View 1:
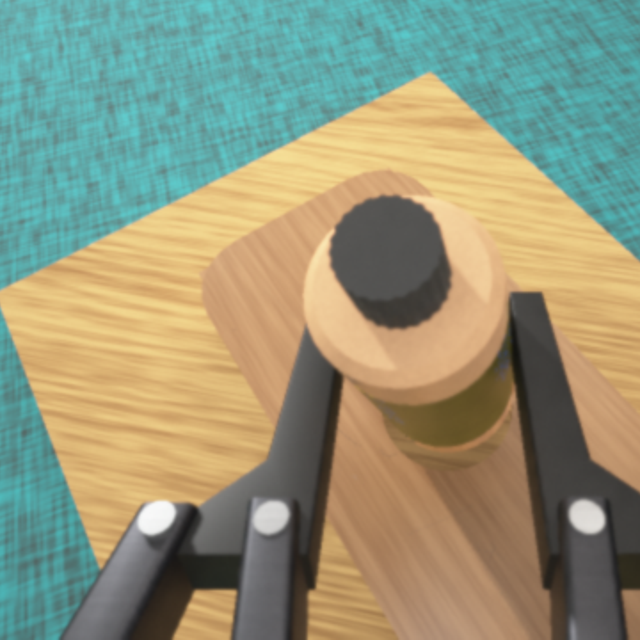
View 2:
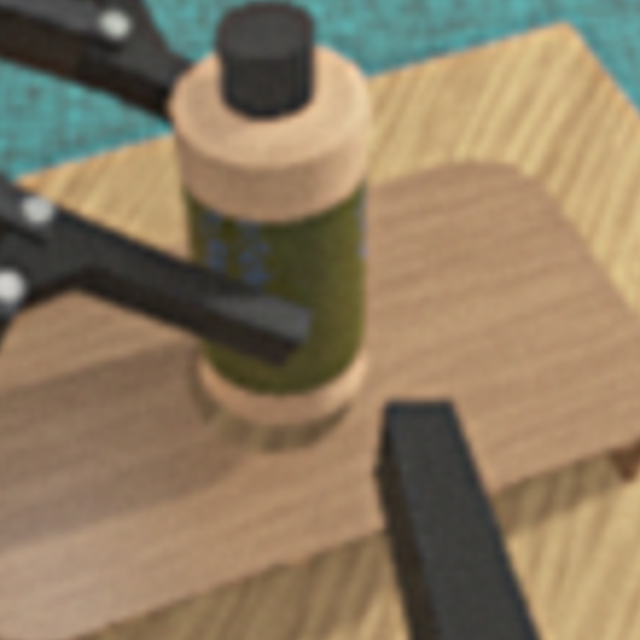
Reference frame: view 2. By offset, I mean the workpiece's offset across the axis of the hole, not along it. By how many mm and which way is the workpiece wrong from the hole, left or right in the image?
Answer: 1.9 mm right
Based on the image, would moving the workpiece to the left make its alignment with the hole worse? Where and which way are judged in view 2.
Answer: No
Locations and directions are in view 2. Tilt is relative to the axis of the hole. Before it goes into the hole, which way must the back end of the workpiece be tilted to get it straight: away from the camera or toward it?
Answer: The back end must be tilted 8° toward the camera.
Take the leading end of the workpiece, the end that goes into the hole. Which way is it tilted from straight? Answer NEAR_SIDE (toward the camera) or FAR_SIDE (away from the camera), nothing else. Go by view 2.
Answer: NEAR_SIDE
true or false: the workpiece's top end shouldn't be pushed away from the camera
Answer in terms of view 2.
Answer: true
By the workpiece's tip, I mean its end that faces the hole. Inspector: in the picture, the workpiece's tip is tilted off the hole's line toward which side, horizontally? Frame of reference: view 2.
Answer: Right
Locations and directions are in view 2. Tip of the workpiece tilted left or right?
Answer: Right
